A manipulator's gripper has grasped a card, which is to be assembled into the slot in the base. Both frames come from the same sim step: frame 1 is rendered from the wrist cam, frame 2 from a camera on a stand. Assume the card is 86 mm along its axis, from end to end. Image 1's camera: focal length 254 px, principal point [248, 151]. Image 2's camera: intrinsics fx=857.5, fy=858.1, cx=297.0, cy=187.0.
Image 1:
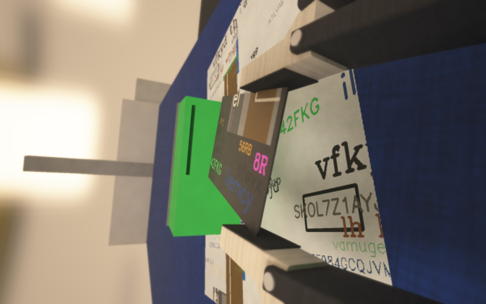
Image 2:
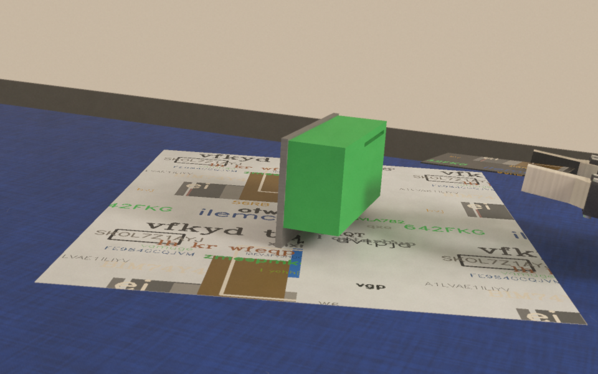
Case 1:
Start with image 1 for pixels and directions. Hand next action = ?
Tilt the card's back end 3 degrees right and 10 degrees up in the image, pivoting on its leading end. Twist it 3 degrees counterclockwise, as seen from its back end. Shift the card 8 mm left. Then push it straight in.
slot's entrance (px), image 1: [190, 139]
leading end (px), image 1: [215, 137]
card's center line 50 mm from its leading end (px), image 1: [239, 149]
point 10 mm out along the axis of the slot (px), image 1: [193, 139]
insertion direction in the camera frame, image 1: [-0.40, 0.01, 0.91]
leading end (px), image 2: [434, 157]
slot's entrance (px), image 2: [374, 138]
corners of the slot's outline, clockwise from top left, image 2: [364, 143], [384, 129], [383, 133], [364, 147]
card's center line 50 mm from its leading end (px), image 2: [509, 166]
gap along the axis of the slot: 42 mm
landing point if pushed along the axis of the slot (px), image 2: [373, 150]
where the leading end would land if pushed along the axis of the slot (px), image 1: [201, 140]
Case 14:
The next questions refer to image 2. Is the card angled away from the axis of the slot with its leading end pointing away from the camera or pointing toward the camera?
away
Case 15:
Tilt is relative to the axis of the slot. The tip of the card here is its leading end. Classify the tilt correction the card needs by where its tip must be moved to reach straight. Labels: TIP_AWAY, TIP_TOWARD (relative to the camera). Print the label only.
TIP_TOWARD
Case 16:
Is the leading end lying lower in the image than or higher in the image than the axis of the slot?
lower
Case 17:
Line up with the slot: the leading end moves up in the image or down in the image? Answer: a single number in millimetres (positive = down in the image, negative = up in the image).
-8
